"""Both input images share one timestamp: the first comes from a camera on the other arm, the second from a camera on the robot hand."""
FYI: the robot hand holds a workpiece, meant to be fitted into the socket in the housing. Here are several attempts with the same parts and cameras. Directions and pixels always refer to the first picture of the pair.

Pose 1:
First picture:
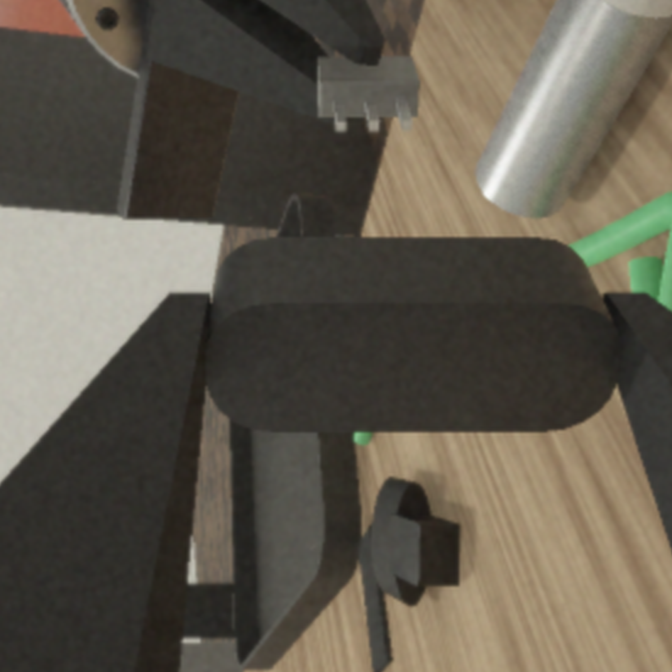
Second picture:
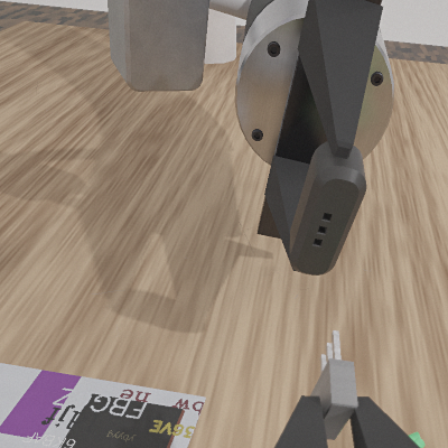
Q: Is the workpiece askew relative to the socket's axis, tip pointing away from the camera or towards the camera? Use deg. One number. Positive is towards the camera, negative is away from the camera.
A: 0
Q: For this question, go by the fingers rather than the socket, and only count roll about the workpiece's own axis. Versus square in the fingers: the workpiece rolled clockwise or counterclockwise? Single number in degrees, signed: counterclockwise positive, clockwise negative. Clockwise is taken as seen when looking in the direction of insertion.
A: -13
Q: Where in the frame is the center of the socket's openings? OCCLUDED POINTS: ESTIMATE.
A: [397, 280]
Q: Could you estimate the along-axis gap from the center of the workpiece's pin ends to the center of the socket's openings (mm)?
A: 46 mm

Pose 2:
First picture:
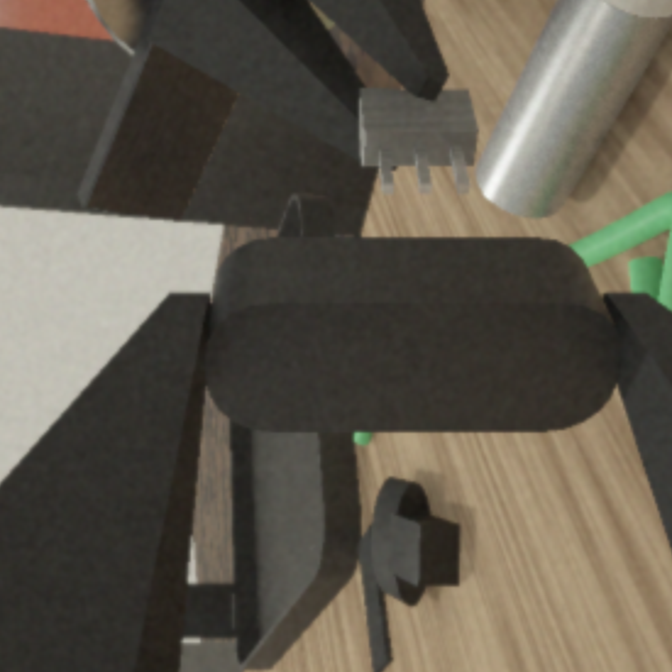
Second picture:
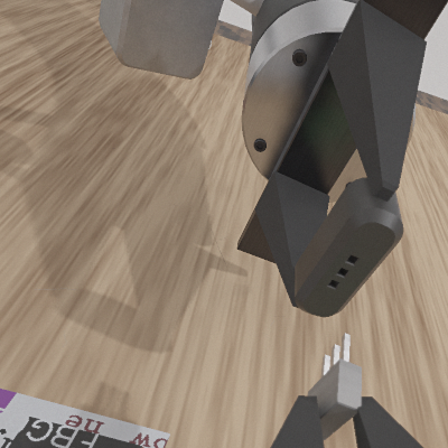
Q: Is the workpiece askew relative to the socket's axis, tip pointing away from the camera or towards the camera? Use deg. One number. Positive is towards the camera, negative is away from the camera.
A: -6
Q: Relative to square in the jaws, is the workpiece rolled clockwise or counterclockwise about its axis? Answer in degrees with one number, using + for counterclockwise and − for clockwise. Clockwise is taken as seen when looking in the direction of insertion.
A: -25
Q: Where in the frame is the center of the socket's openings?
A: [397, 280]
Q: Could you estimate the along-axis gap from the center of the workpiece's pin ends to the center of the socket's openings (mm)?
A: 23 mm

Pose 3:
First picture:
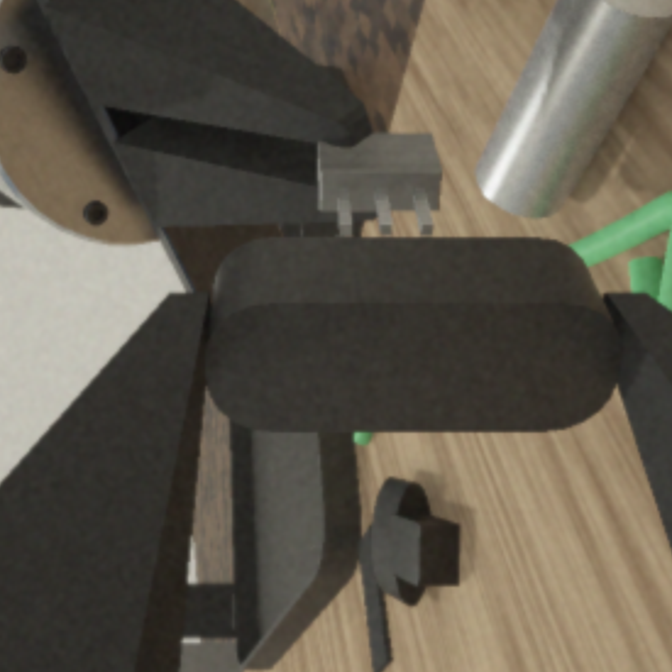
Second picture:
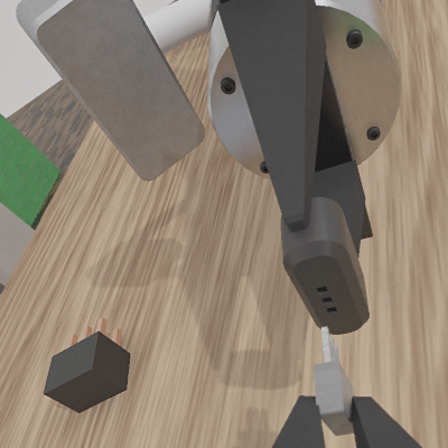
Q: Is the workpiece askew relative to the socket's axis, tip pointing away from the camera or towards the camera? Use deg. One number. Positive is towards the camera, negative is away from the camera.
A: 0
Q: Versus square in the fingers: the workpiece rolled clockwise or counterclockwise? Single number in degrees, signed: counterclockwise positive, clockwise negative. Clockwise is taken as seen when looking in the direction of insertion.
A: 20
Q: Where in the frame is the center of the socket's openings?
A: [397, 280]
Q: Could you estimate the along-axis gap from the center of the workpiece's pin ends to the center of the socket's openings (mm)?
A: 12 mm

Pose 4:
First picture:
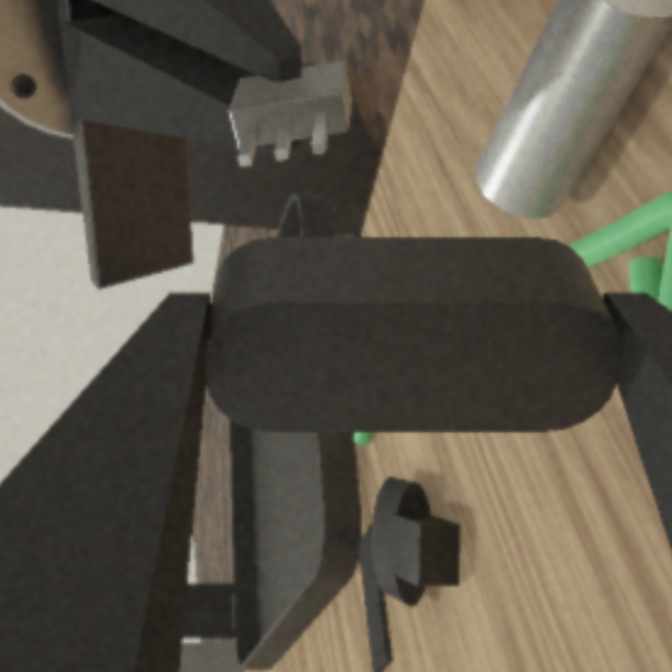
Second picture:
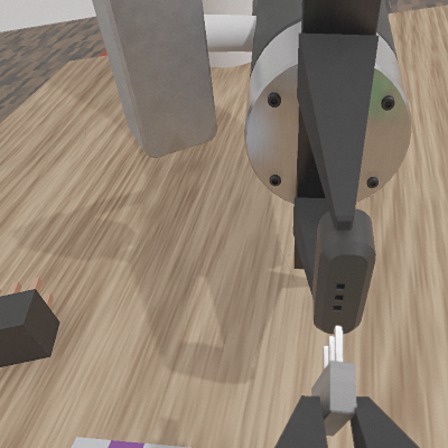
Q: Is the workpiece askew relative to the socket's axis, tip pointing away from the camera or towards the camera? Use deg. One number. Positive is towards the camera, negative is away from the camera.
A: -1
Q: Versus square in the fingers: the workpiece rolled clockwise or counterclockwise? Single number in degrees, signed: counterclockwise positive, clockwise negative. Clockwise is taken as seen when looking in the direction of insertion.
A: -12
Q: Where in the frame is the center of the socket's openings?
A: [397, 280]
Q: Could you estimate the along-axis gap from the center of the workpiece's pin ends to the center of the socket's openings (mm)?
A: 25 mm

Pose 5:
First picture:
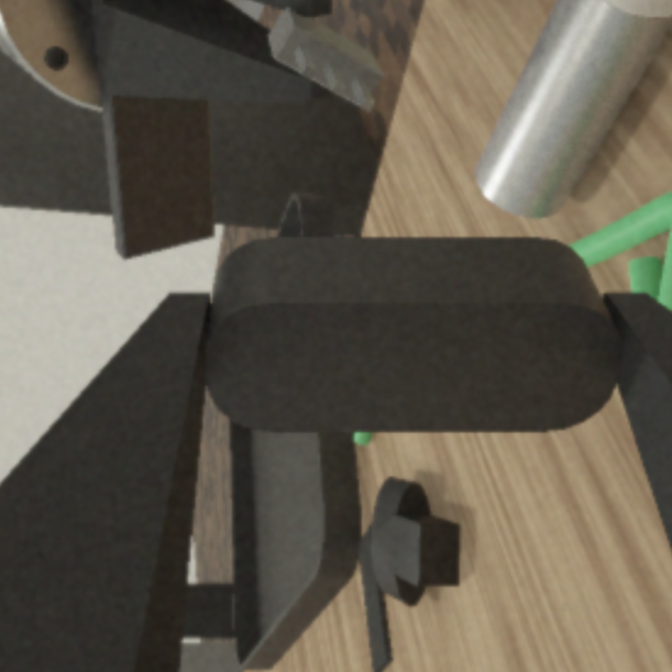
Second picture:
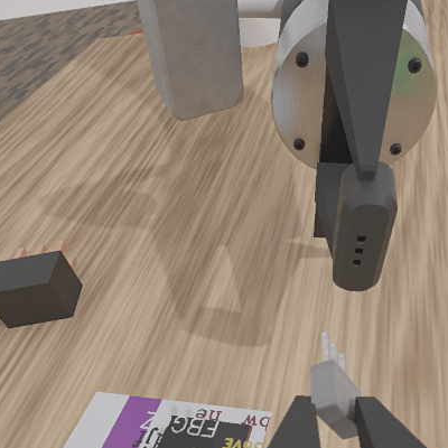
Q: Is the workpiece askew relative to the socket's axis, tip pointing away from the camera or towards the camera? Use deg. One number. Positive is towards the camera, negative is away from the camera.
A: 2
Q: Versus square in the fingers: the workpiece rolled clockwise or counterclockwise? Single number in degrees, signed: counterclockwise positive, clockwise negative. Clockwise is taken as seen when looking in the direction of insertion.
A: 31
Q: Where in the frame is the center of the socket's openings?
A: [397, 280]
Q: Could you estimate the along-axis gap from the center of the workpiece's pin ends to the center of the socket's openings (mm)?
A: 39 mm

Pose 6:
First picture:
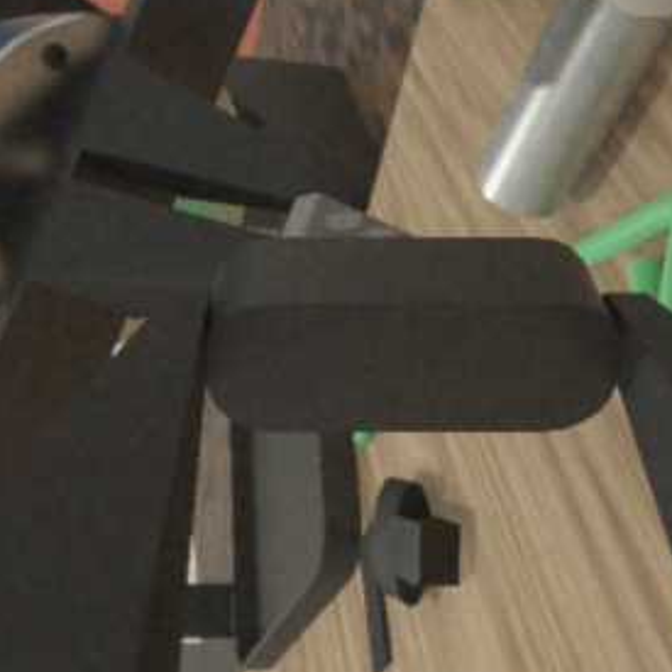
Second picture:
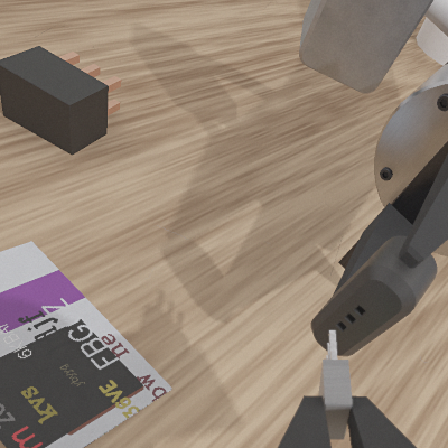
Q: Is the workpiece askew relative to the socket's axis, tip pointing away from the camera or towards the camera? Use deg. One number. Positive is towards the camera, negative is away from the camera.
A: 28
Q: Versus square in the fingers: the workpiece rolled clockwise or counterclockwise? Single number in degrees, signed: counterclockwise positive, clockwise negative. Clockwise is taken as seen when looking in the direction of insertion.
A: 0
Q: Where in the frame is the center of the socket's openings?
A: [397, 280]
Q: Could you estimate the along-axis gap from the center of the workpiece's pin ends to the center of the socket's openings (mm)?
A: 11 mm
